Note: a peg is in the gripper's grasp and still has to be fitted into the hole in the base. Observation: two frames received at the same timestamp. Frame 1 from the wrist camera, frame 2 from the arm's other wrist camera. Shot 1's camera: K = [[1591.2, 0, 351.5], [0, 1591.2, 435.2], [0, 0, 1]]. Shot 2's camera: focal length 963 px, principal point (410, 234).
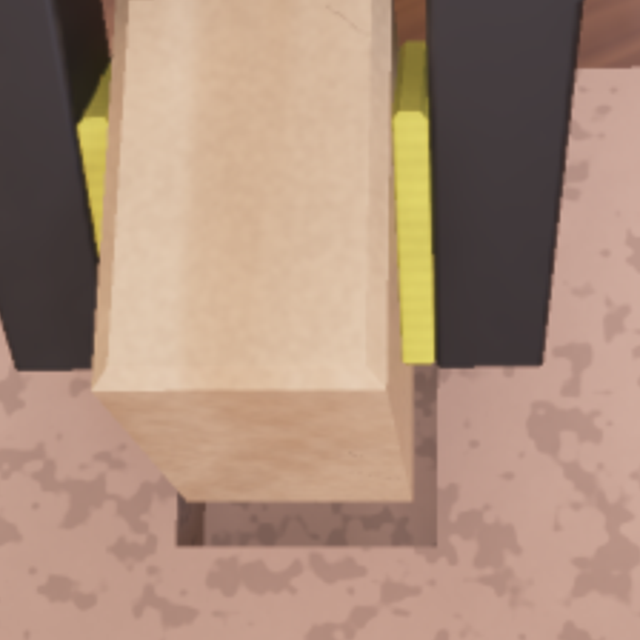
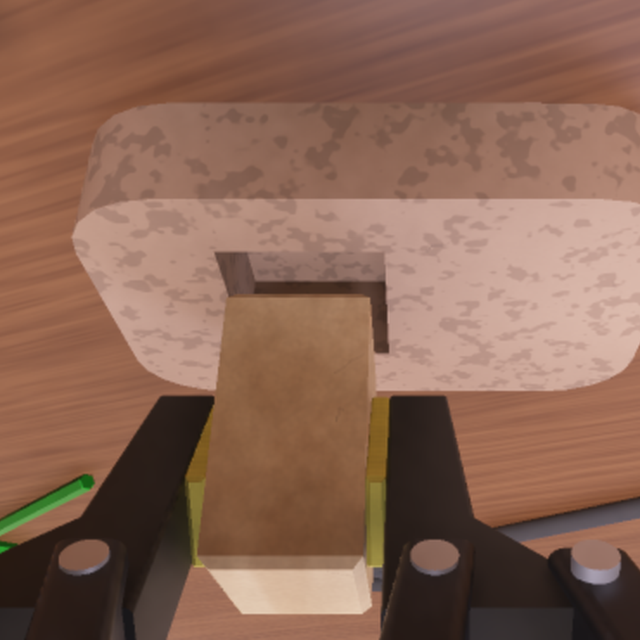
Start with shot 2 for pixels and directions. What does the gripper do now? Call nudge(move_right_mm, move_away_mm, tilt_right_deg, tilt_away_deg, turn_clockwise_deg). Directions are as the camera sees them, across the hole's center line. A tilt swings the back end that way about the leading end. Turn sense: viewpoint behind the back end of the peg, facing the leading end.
nudge(0.0, 0.7, 0, 0, 0)
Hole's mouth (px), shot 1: (309, 368)
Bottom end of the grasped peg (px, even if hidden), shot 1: (305, 343)
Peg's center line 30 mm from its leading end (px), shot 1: (251, 199)
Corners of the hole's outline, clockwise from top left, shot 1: (191, 201), (438, 197), (437, 547), (175, 546)
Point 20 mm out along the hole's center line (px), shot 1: (279, 287)
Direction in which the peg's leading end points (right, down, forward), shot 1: [0.09, 0.25, 0.96]
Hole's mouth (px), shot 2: (309, 307)
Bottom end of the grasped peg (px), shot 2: (308, 336)
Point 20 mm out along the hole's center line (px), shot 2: (301, 445)
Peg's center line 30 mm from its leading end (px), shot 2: (294, 560)
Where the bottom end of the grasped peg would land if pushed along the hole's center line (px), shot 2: (310, 305)
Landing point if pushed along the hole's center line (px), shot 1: (311, 361)
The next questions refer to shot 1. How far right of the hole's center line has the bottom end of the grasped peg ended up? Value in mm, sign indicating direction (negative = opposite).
+0.3
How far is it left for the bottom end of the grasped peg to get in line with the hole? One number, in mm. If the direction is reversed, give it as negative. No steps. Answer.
+0.3
